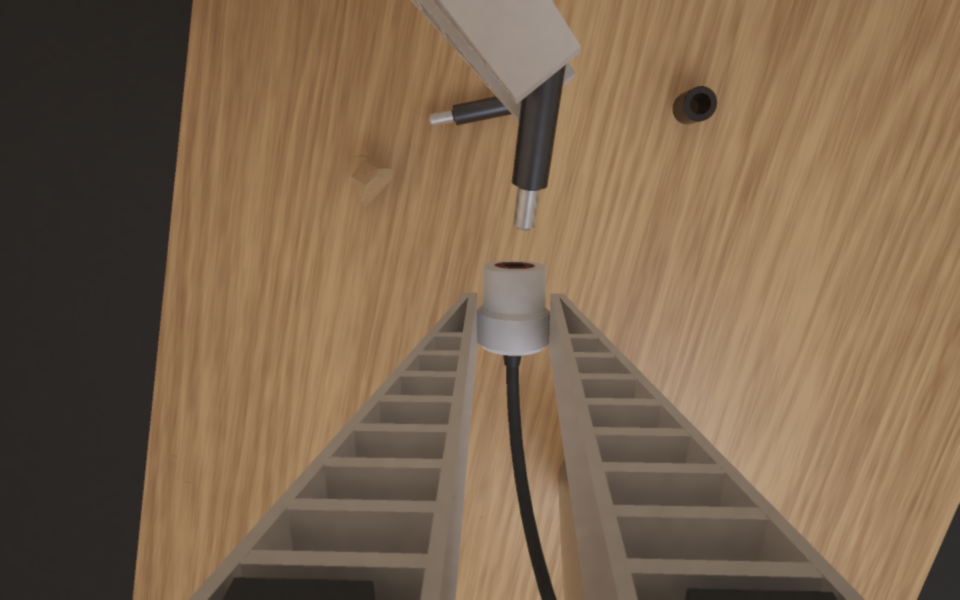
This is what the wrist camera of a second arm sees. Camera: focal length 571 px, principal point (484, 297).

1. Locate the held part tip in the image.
(523, 227)
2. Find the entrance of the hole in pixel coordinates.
(514, 265)
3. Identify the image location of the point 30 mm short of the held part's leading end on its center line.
(541, 100)
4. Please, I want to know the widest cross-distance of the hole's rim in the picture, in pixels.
21 px
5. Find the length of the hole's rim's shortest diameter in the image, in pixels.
4 px
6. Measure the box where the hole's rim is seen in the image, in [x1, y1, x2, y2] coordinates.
[503, 263, 525, 267]
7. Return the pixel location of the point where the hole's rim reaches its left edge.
(503, 265)
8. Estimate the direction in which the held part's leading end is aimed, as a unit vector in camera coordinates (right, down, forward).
[-0.10, 0.88, 0.47]
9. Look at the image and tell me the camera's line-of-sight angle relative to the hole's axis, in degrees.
80°
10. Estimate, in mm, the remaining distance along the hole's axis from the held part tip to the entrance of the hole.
13 mm
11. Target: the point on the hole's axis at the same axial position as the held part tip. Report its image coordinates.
(515, 219)
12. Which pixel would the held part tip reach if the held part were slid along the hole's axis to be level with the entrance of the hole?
(522, 280)
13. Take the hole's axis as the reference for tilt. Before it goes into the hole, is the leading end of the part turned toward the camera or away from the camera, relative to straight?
away
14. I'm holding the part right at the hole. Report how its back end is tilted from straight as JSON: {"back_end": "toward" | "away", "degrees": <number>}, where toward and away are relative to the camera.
{"back_end": "toward", "degrees": 15}
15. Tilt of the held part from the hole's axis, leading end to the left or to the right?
left
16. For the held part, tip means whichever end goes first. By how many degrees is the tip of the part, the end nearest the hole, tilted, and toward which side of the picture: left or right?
6° to the left
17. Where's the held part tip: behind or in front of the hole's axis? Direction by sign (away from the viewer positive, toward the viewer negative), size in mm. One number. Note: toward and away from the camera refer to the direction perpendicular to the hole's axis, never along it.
-21
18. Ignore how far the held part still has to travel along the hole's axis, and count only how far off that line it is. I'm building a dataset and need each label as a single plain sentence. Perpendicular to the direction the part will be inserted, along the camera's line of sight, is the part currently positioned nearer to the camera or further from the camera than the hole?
It is positioned nearer to the camera.
